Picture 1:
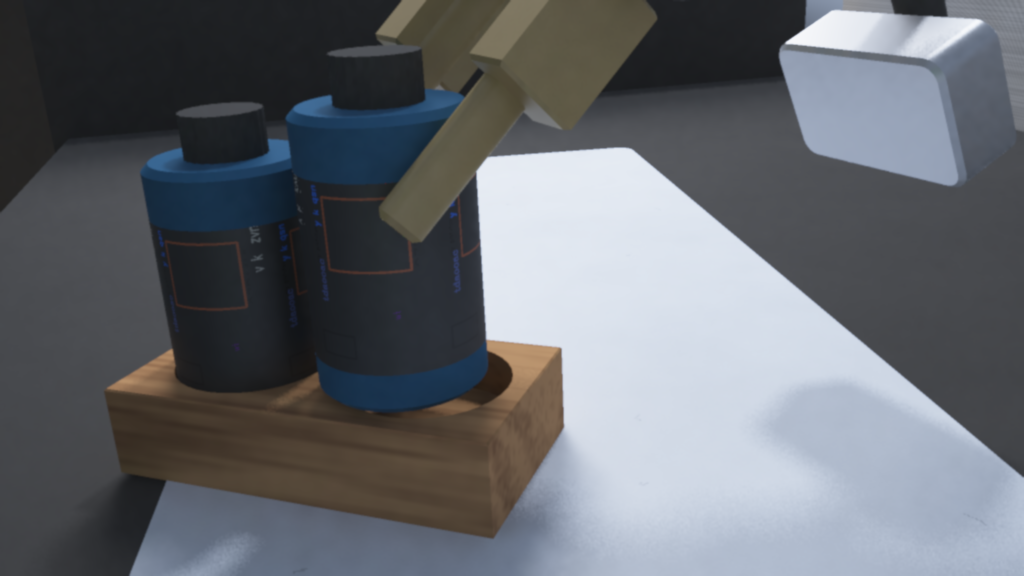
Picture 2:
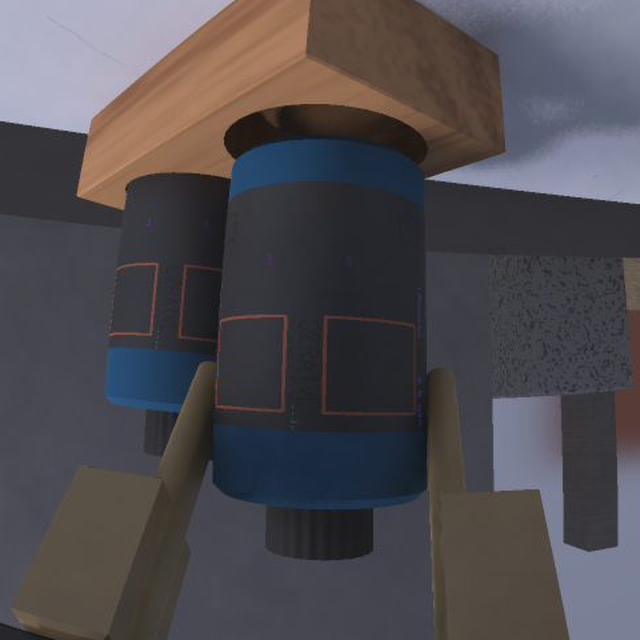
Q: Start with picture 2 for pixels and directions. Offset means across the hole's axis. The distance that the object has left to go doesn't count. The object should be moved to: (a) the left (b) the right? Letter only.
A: a
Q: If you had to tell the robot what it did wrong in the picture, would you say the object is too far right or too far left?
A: I'd say it's too far right.
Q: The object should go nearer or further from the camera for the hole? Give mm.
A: Nearer, 6.5 mm.
